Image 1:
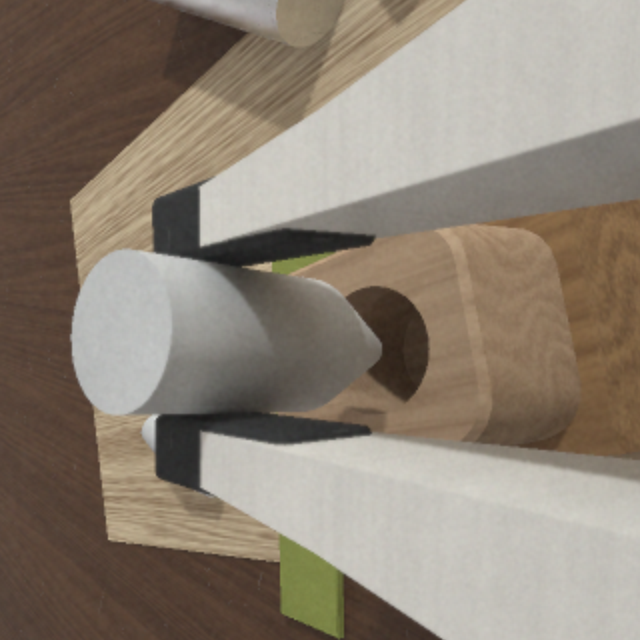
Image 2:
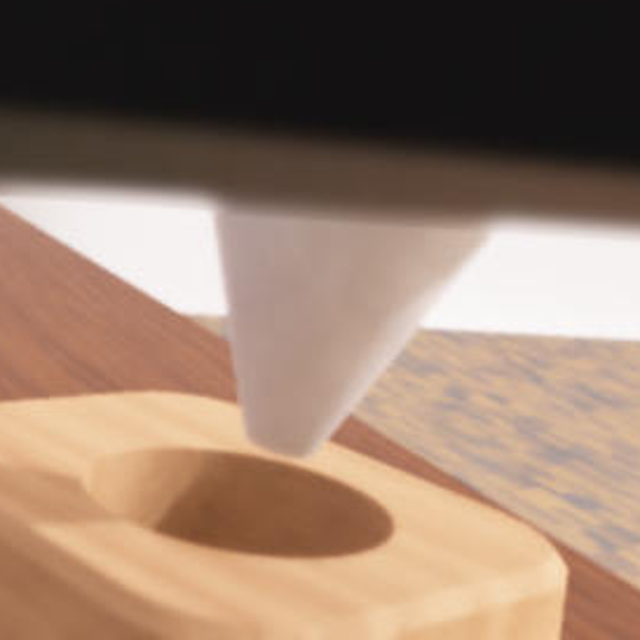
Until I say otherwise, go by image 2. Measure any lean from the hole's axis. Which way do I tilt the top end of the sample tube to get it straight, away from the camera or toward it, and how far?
Away from the camera, 4 degrees

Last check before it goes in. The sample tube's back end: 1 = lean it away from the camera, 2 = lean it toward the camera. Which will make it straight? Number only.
1

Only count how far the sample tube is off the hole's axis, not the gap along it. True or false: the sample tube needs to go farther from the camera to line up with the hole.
True

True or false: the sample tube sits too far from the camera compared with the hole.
False

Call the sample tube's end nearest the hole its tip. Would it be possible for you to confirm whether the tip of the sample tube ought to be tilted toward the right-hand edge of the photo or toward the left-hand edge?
It ought to be tilted toward the right-hand edge.

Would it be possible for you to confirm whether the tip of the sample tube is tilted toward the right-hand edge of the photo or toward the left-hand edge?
It is tilted toward the left-hand edge.

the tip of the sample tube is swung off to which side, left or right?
left

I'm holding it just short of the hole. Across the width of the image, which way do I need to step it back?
To the left.

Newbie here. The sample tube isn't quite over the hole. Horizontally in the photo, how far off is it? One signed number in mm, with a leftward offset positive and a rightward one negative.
-2.4 mm
